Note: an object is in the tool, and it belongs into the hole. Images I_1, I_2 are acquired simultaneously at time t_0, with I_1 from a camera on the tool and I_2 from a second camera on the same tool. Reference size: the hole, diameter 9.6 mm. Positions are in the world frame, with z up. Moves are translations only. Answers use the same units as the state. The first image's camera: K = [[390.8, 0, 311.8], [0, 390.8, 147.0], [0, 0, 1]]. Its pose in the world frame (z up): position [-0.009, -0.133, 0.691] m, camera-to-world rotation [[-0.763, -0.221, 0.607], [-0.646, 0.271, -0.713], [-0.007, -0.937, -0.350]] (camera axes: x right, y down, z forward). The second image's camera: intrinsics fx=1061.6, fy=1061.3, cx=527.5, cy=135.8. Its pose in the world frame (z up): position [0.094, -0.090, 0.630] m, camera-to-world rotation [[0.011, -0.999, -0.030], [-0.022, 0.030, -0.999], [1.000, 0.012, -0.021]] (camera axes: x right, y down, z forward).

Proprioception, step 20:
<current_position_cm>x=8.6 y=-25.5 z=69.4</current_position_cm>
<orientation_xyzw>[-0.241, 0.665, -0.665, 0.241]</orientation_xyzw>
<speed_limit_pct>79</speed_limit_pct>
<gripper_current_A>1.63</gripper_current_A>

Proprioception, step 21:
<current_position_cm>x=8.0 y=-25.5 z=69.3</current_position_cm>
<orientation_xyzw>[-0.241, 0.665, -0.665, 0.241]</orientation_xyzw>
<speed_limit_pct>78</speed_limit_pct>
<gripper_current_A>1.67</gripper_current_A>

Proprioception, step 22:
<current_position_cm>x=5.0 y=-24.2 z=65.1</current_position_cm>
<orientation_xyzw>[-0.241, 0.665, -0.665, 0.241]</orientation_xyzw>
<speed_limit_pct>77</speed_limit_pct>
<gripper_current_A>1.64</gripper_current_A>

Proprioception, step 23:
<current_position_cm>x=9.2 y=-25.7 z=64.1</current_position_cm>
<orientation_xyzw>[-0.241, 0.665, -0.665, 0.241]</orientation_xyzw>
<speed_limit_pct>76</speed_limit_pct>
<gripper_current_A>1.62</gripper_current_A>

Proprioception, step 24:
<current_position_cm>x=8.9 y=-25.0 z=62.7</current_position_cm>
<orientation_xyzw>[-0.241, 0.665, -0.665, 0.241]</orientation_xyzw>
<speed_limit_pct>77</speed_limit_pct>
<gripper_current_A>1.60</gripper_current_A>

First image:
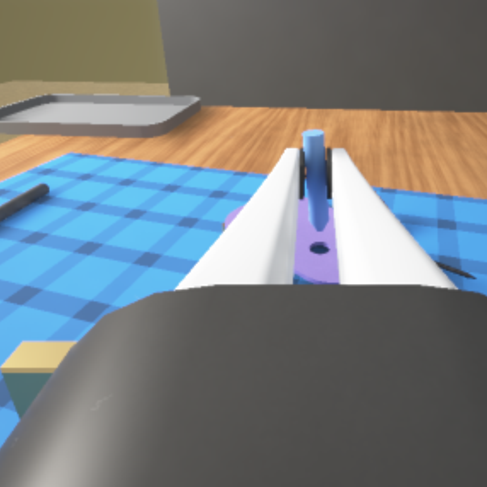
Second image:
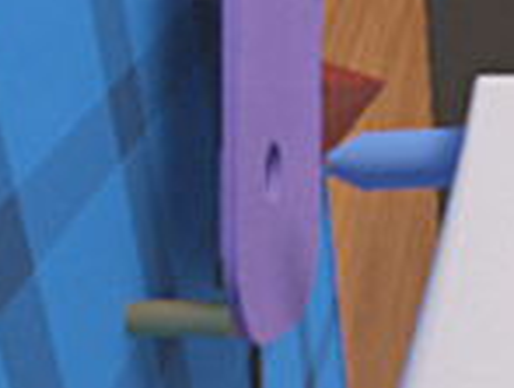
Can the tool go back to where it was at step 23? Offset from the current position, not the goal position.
x=0.3 y=-0.7 z=1.4
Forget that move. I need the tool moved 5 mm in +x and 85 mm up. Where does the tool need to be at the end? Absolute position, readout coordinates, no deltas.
x=9.4 y=-25.0 z=71.2
